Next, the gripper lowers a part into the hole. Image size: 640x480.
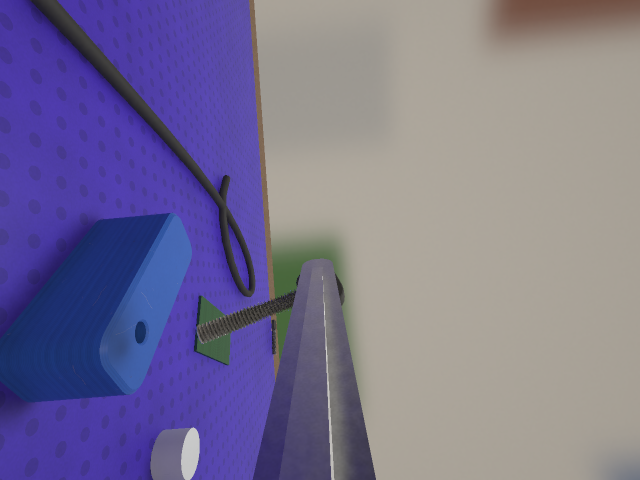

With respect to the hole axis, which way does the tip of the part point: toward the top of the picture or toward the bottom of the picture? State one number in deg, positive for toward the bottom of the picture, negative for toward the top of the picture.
16.4
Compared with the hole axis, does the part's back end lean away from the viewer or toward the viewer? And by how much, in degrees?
8.2° away
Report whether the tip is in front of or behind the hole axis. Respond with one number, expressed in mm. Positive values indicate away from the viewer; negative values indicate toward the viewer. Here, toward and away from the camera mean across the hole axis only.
-3.4
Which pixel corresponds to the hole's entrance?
[142, 332]
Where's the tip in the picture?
[199, 334]
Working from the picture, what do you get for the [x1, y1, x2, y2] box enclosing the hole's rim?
[136, 321, 147, 343]
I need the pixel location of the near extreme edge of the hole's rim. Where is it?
[136, 332]
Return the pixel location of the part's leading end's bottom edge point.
[202, 344]
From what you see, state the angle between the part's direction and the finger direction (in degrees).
105.3
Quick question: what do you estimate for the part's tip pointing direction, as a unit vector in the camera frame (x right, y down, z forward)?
[-0.93, 0.33, -0.17]
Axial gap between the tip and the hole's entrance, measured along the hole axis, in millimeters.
19.4 mm
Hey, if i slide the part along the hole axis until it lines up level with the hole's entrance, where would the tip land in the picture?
[135, 340]
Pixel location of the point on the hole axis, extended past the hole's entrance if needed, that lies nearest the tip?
[203, 327]
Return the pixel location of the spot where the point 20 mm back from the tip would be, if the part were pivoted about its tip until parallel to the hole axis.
[266, 329]
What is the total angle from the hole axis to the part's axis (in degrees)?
18.3
